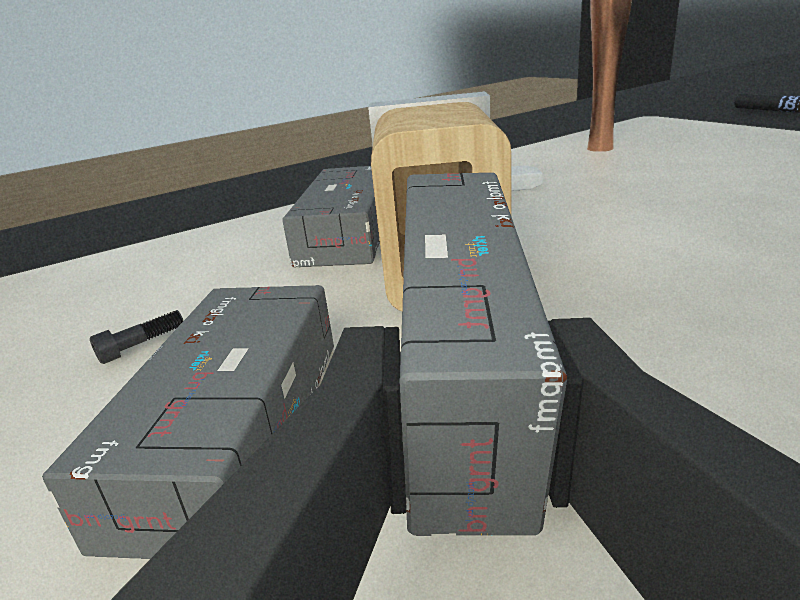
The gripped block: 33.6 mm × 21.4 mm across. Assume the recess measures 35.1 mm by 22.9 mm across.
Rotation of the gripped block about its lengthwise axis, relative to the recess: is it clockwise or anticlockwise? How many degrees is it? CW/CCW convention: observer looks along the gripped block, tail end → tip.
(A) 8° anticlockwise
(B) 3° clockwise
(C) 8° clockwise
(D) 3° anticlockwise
B
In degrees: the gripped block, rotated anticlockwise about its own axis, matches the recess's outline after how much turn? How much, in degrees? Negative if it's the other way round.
3
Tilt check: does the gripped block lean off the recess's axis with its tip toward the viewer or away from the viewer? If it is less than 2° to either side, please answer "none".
Toward
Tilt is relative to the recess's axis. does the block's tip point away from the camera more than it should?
no
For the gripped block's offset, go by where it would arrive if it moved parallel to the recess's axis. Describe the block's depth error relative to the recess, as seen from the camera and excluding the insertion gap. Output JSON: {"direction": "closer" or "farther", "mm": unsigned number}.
{"direction": "closer", "mm": 4.2}
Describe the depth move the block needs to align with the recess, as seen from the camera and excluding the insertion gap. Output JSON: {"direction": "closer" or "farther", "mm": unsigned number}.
{"direction": "farther", "mm": 4.2}
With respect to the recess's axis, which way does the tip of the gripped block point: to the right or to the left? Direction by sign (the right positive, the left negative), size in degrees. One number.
4
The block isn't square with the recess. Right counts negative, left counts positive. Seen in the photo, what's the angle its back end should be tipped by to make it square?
-4°
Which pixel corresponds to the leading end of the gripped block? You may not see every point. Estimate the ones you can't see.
[451, 236]
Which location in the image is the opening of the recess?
[435, 223]
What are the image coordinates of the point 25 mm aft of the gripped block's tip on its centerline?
[457, 288]
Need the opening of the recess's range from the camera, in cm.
16.6 cm
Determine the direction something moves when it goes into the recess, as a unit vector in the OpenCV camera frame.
[-0.02, -0.46, 0.89]
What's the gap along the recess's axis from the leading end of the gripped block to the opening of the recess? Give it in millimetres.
24.0 mm
